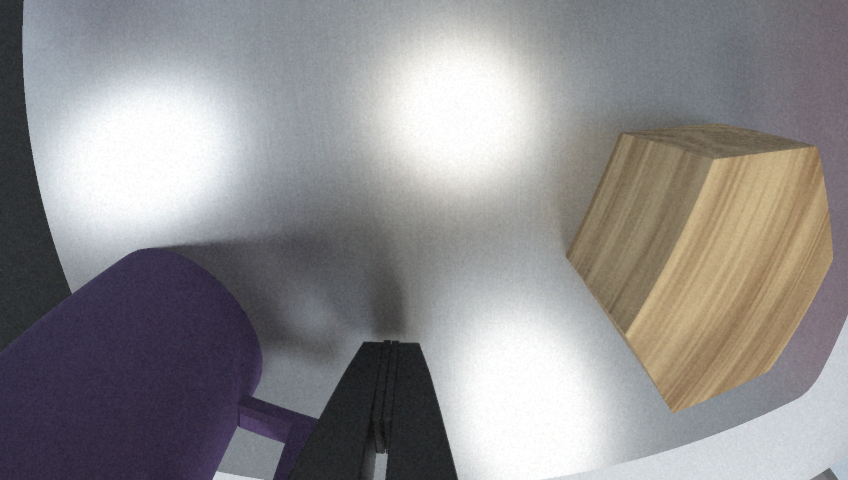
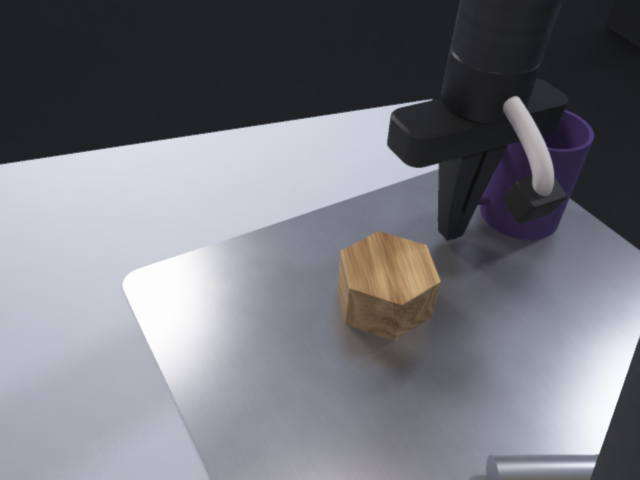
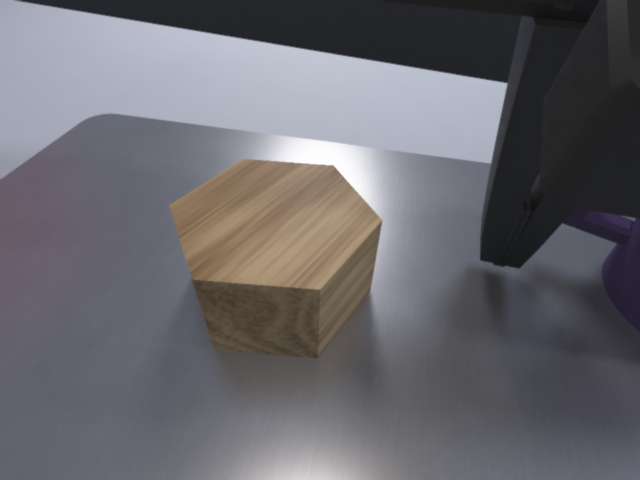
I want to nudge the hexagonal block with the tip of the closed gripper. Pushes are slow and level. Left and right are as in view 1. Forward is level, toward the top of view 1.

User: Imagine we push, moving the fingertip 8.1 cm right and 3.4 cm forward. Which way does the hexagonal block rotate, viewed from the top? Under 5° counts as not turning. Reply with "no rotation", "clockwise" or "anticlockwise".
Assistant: no rotation

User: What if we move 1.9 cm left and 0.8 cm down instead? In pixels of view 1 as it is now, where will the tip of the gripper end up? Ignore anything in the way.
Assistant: (338, 341)

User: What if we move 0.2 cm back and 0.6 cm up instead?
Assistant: (391, 373)
